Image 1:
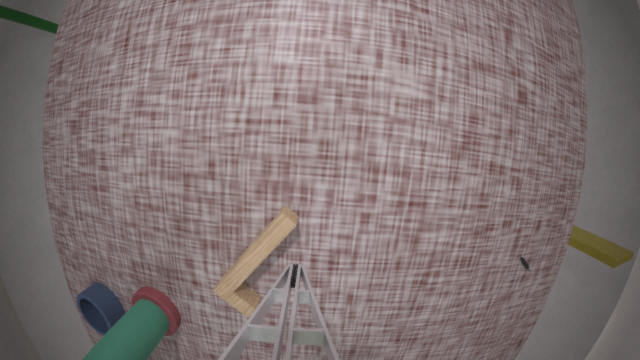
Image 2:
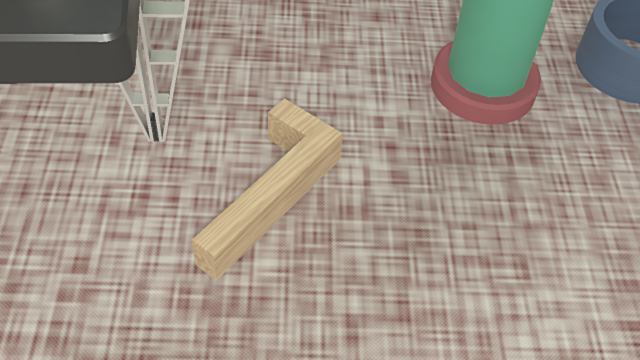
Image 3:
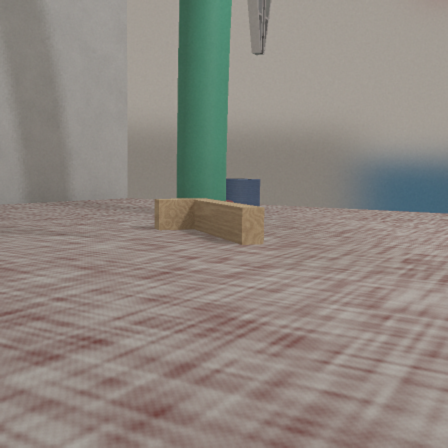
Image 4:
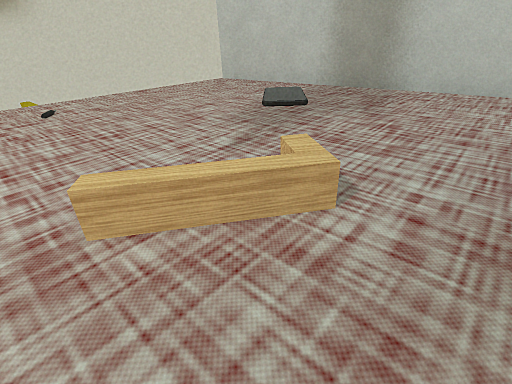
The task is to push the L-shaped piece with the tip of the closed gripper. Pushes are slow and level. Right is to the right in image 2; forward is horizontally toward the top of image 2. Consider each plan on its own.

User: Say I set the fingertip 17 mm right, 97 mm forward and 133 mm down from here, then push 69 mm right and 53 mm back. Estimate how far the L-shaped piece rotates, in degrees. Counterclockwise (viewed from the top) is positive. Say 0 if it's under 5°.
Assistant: 37

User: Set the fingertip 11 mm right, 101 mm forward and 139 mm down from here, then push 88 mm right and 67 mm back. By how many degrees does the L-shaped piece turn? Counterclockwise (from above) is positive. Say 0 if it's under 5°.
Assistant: 46

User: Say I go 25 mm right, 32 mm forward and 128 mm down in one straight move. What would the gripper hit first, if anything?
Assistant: The L-shaped piece
